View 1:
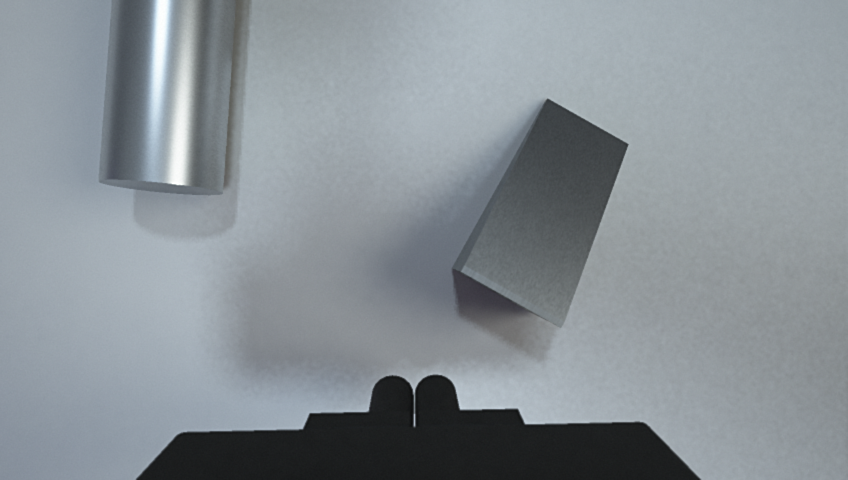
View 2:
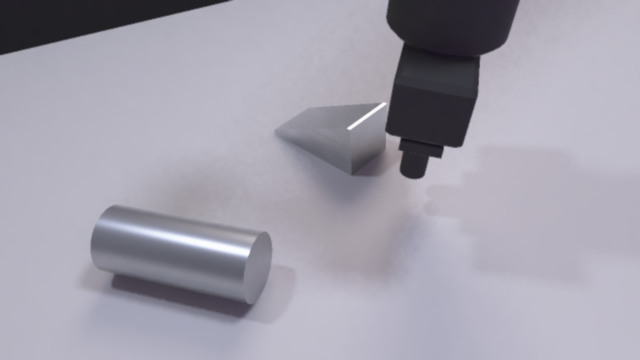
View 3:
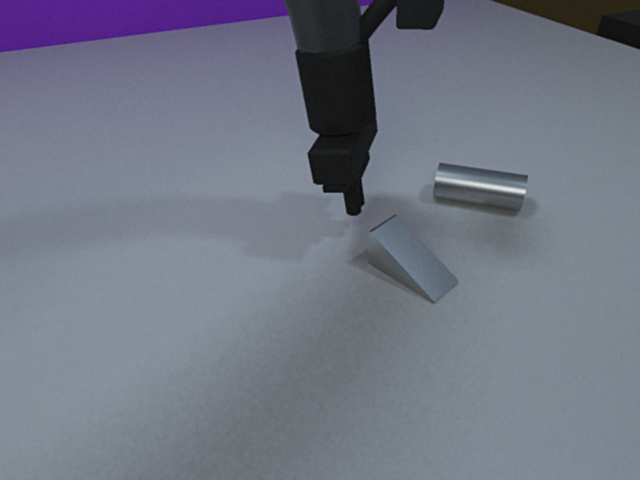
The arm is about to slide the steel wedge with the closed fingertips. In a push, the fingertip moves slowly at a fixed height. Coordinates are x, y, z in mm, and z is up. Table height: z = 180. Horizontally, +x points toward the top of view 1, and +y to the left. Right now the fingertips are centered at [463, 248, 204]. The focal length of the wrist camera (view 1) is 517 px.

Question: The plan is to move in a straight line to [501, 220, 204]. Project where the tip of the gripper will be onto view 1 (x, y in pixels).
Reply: [507, 267]

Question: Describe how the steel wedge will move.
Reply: It slides along with almost no turn.
